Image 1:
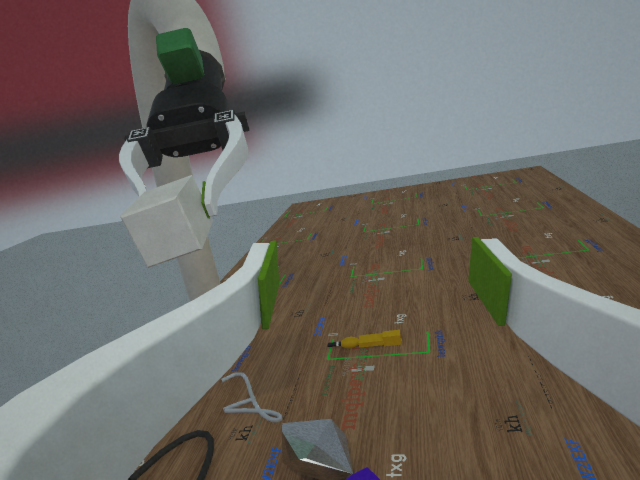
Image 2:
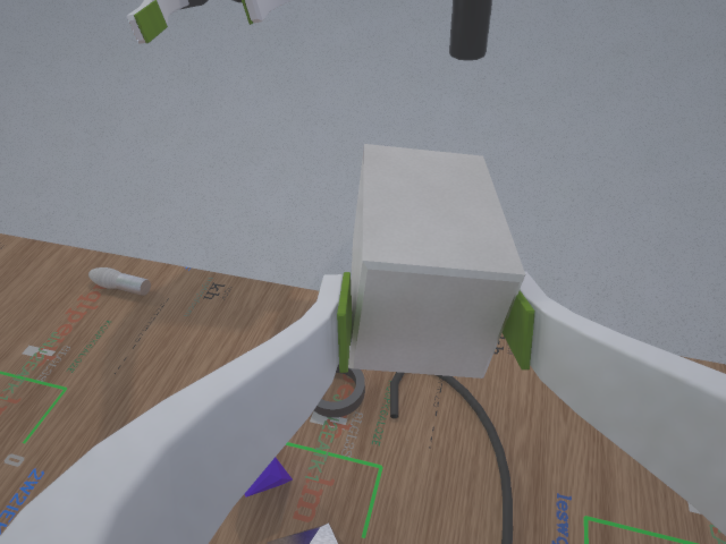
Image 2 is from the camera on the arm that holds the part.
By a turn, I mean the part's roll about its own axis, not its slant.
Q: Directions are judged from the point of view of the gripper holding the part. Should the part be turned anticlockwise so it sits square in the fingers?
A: Yes
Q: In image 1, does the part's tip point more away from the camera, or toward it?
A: Toward
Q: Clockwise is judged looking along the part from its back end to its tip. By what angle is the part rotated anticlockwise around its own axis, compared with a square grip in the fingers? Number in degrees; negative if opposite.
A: -8
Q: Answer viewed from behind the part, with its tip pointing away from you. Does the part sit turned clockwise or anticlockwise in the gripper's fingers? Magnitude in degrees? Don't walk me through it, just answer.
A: Clockwise, 8°
